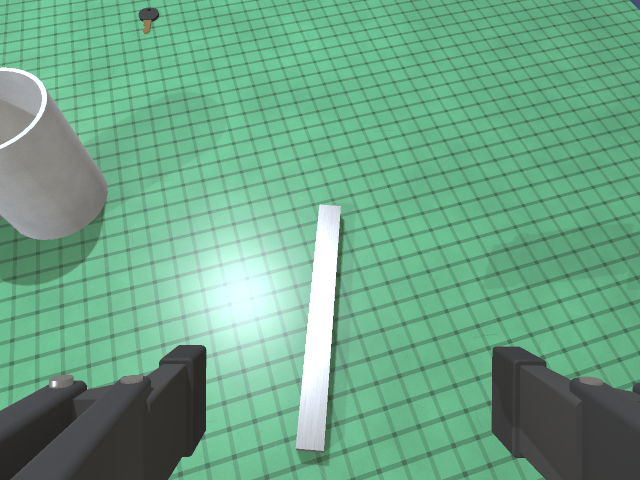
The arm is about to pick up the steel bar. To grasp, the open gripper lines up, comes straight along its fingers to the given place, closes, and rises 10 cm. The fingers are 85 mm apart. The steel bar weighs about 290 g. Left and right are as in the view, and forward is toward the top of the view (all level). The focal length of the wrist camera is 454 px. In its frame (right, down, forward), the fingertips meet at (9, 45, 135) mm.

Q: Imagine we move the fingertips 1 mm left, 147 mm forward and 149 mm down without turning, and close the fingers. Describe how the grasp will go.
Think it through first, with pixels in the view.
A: Open fingertips: (271, 225) and (386, 226)
Their height above the table: 11 mm
Way in: clear.
The fingers overlap it by 9 mm from their tips.
Width at the pads: 17 mm
Once gripped, the pads press on it head-on.
Weight: about 290 g
Center of mass: (321, 314)
The pads can hold that.
Answer: It's held firmly, and lifts cleanly.

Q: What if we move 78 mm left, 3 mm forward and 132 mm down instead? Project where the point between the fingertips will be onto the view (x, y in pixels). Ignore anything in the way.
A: (192, 432)

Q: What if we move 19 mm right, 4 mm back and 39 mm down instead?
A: (395, 423)
